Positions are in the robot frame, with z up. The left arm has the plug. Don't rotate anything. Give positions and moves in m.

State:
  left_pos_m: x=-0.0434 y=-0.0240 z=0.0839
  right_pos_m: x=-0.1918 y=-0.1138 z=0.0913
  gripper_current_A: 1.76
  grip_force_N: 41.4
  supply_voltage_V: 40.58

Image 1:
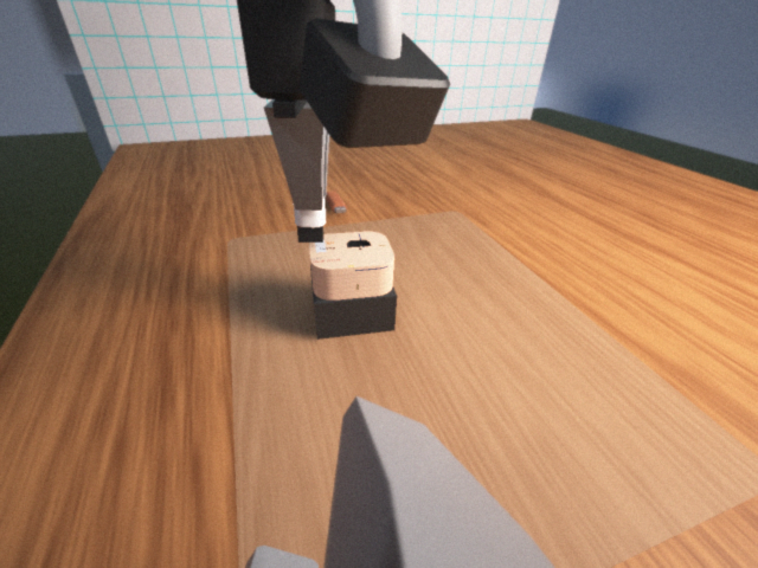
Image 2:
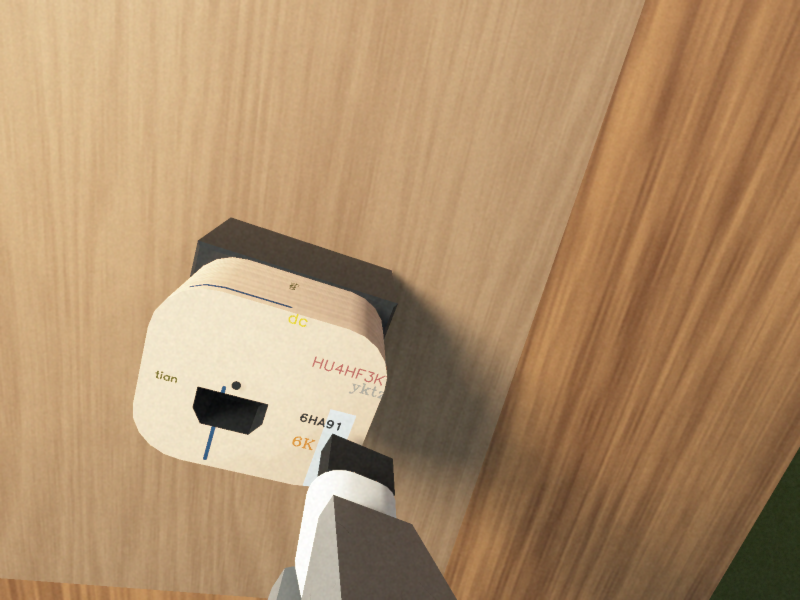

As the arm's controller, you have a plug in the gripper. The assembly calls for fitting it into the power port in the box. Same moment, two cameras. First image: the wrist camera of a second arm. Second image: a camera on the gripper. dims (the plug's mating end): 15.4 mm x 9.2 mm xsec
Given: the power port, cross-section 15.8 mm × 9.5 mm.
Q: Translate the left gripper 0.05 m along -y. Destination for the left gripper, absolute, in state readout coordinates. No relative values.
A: x=-0.0434 y=-0.0740 z=0.0839
